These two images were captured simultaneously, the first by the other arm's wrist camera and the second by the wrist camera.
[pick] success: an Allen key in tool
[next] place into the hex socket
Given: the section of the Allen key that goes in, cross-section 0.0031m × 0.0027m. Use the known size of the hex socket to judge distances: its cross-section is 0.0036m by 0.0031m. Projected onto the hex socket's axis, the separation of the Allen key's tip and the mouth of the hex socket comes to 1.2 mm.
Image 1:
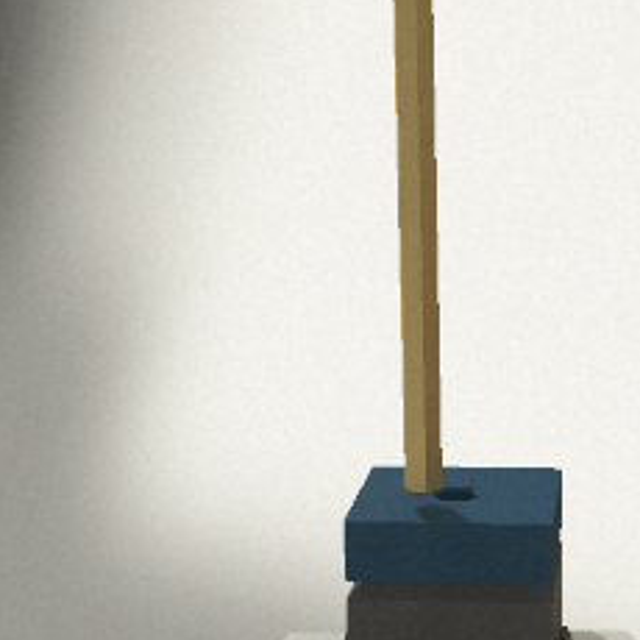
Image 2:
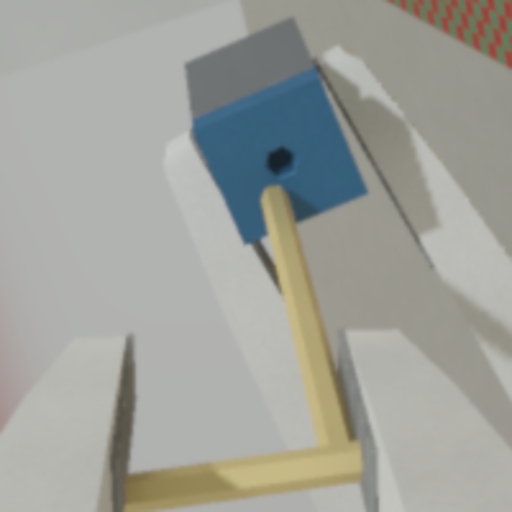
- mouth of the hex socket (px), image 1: [457, 493]
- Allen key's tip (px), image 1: [423, 489]
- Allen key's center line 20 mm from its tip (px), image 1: [418, 230]
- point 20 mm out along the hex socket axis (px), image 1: [453, 239]
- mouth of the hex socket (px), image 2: [281, 162]
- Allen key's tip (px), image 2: [274, 197]
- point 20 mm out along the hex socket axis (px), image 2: [298, 220]
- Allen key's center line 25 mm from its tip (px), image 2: [294, 276]
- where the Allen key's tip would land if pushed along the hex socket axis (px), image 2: [273, 193]
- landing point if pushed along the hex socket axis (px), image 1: [424, 504]
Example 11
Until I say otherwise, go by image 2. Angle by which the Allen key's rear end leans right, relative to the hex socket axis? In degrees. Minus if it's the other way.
-0.1
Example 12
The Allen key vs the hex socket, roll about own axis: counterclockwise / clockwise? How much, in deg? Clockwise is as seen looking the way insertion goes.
15.4 deg clockwise
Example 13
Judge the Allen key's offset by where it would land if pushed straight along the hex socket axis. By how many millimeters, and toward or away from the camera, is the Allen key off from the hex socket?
3.3 mm away from the camera.
